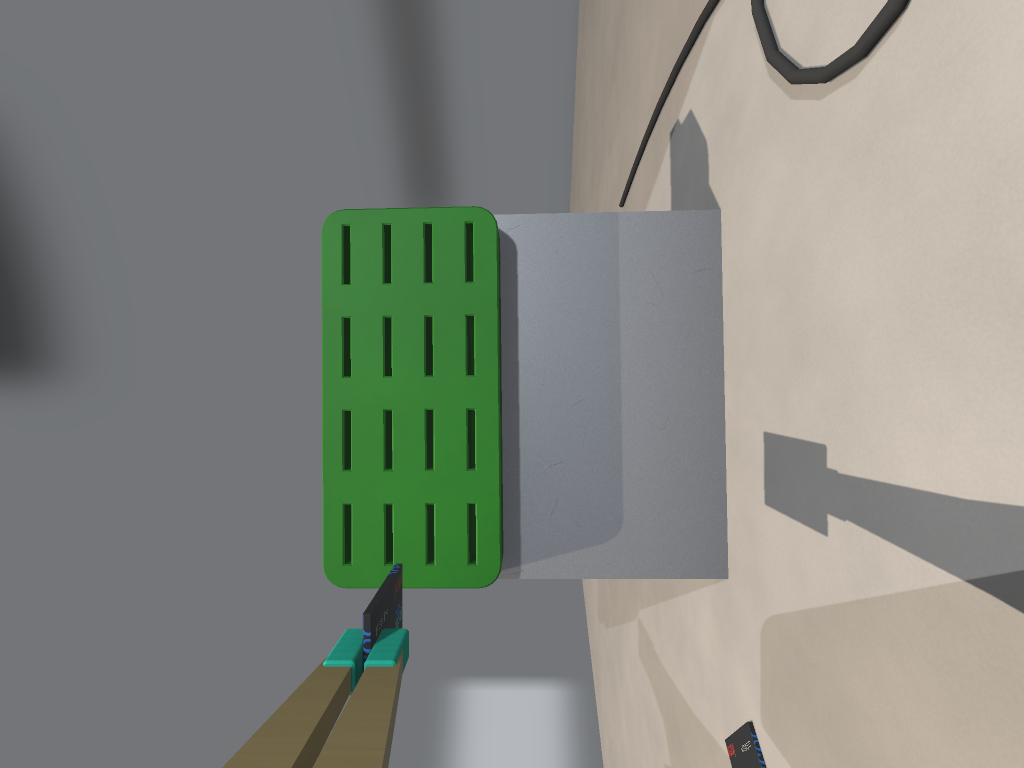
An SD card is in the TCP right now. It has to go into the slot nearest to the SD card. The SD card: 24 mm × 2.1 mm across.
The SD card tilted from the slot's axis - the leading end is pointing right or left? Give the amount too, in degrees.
2° left
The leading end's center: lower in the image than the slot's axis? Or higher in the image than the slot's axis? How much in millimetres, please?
5.9 mm lower
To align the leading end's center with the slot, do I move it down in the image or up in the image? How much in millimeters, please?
5.9 mm up
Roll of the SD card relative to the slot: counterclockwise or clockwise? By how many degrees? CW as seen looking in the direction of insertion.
1° clockwise
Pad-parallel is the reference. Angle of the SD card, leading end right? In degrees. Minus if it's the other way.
0
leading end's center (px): (399,601)
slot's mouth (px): (430,534)
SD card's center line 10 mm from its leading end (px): (390,617)
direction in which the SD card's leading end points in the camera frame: [0.00, 0.00, 1.00]
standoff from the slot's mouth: 48.6 mm
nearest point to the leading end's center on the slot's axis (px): (398,582)
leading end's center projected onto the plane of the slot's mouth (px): (431,548)
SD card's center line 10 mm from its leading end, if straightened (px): (389,617)
